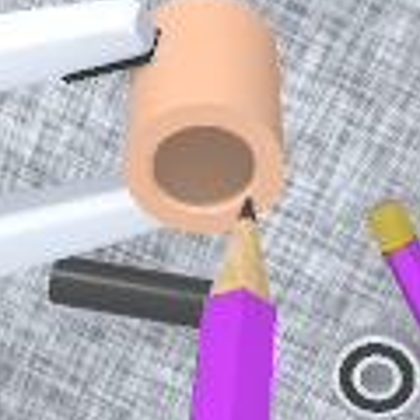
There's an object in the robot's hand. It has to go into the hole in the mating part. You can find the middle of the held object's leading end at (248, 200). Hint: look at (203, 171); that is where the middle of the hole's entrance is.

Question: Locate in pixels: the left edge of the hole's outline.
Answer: (153, 171)
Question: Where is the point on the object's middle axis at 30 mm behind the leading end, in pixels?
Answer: (235, 347)
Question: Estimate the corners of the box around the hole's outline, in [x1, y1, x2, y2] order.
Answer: [153, 129, 254, 210]
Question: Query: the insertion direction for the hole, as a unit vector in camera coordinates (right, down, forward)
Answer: [-0.01, -0.74, 0.67]
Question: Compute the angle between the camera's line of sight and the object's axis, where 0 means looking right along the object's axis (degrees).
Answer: 38°
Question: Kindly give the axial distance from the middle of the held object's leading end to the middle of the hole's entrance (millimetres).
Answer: 10.3 mm
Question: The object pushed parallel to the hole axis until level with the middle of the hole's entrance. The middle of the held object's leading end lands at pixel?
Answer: (247, 155)
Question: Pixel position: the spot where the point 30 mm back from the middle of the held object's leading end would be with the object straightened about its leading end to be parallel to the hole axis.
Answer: (253, 351)
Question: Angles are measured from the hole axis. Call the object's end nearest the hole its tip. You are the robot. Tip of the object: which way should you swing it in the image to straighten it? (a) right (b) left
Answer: b
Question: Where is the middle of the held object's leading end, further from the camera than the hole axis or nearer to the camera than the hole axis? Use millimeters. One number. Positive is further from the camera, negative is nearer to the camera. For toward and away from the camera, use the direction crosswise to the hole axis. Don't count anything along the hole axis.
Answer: -2.8
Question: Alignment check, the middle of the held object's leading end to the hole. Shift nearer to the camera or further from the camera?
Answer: further
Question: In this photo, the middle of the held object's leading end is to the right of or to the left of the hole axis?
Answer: right
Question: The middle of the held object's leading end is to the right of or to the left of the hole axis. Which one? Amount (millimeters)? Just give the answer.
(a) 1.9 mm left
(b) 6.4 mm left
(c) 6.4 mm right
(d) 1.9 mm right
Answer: c
